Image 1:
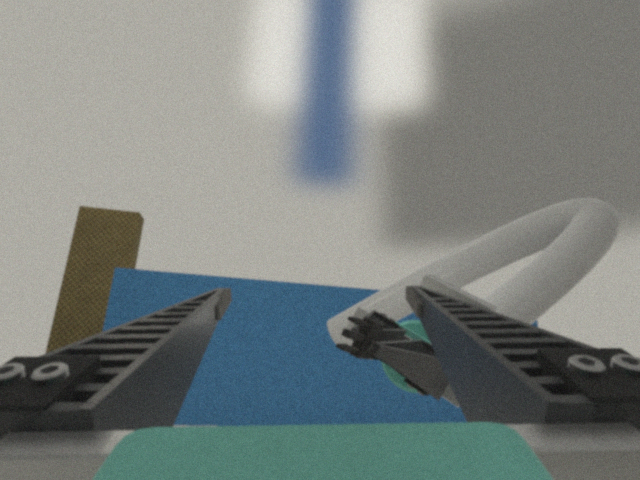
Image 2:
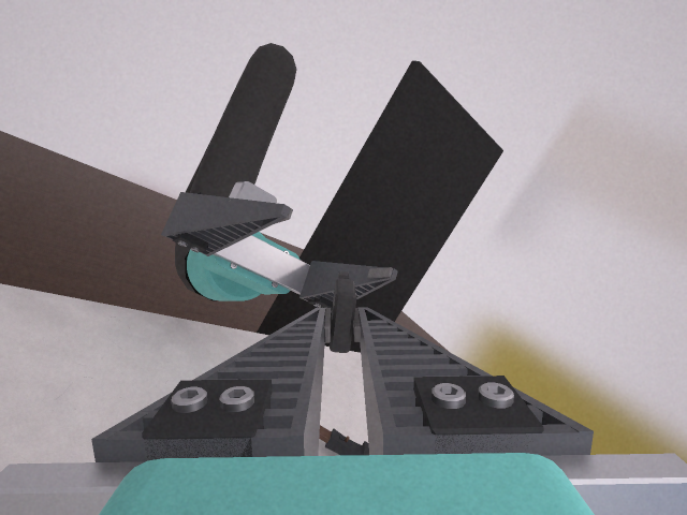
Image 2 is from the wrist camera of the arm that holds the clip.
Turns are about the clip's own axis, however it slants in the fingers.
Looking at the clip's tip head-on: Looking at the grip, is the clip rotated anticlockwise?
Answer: yes
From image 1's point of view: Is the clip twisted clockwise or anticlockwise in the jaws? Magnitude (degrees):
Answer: 7 deg anticlockwise
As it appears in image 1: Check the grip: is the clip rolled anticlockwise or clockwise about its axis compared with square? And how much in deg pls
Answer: 7 deg anticlockwise
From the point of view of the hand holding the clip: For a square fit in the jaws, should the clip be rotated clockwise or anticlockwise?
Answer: anticlockwise
